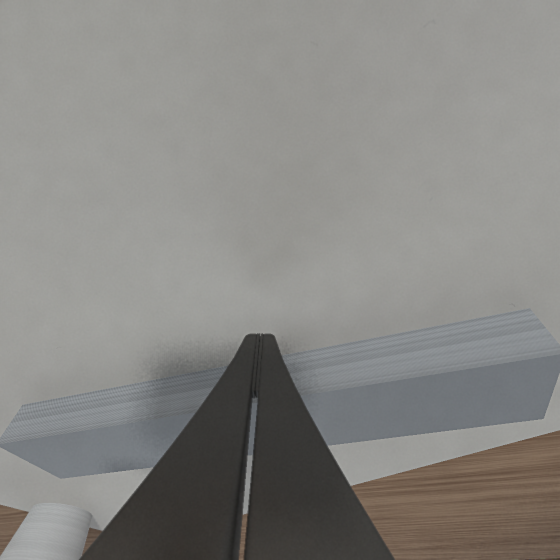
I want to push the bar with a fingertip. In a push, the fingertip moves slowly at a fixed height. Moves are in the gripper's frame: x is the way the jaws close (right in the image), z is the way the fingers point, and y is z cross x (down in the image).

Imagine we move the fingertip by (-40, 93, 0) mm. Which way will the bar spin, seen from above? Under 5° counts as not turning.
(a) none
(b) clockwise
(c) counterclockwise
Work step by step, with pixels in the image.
The push goes from (260, 336) to (194, 455).
In the image, it goes mostly down.
The center of mass is at (247, 410). Projected to the push's height, it's at (246, 420).
The push's line passes left of the center of mass.
Pushing down, left of the center of mass, turns it counterclockwise.
Answer: c

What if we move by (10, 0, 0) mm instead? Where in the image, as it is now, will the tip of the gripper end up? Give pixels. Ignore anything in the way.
(289, 336)
